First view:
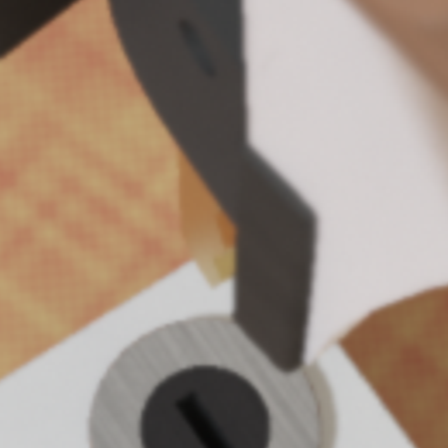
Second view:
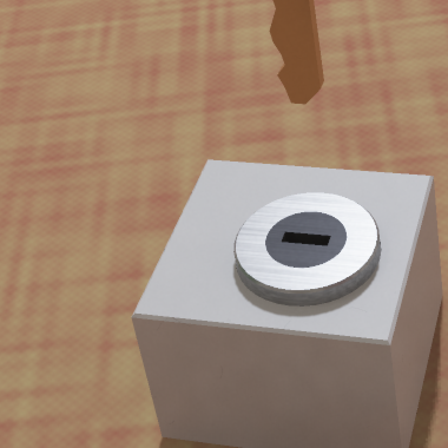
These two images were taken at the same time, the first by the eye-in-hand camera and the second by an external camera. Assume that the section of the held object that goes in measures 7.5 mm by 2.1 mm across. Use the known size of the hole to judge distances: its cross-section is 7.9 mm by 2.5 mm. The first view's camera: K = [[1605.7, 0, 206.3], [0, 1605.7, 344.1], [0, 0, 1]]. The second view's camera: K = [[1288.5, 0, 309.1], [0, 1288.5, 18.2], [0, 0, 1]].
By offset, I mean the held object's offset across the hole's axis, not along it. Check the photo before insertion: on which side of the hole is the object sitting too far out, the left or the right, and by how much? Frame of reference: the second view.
The right, 2.2 mm
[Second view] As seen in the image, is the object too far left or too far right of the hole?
Too far right
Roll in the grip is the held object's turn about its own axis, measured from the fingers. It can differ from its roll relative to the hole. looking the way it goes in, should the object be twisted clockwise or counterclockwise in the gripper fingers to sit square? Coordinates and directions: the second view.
counterclockwise
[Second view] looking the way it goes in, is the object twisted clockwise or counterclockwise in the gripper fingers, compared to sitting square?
clockwise
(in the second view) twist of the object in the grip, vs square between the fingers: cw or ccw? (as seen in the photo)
cw
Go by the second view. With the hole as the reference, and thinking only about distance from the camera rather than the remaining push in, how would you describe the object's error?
Closer to the camera than the target
